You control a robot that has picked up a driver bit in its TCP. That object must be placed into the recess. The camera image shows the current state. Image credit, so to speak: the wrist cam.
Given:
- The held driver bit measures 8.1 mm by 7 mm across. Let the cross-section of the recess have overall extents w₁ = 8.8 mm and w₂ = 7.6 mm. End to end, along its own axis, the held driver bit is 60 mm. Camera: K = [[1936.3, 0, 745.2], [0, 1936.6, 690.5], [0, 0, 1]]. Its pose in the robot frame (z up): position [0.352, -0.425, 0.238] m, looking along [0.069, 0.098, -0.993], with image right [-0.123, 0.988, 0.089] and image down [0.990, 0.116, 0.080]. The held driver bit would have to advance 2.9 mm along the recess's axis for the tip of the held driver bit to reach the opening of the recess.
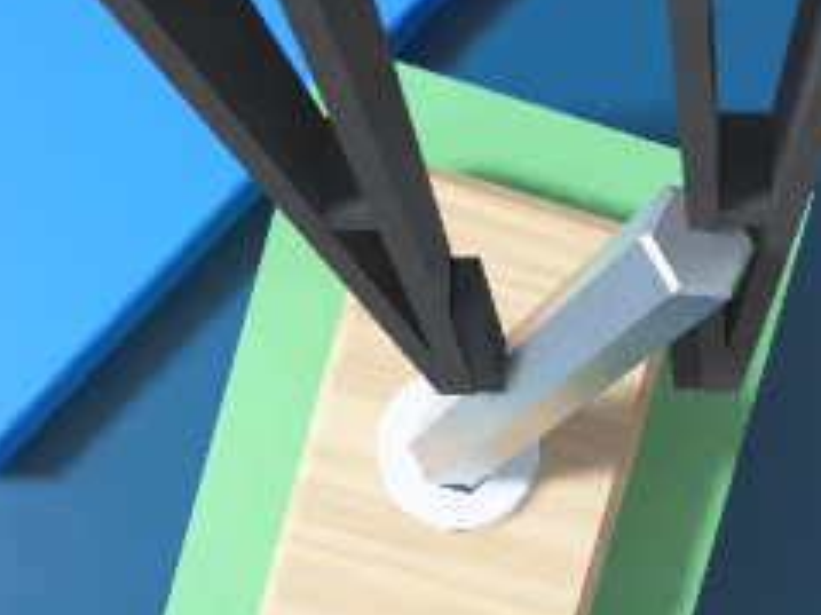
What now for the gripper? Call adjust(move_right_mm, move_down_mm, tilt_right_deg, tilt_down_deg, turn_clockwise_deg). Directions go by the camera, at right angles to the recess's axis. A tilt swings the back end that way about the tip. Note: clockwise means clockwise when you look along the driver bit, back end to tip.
adjust(0.7, -0.1, -19, 10, 17)
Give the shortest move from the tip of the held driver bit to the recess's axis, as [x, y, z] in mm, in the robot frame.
[-0.2, 0.7, 0.0]
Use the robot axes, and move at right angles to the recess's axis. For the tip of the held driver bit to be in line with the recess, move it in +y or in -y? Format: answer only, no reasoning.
+y
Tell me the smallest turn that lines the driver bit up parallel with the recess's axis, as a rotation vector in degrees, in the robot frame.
[17, 13, 0]
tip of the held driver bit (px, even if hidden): (448, 448)
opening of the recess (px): (458, 448)
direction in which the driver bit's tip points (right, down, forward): [-0.40, 0.10, 0.91]
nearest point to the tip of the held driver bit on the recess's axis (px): (456, 447)
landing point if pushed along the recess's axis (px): (450, 449)
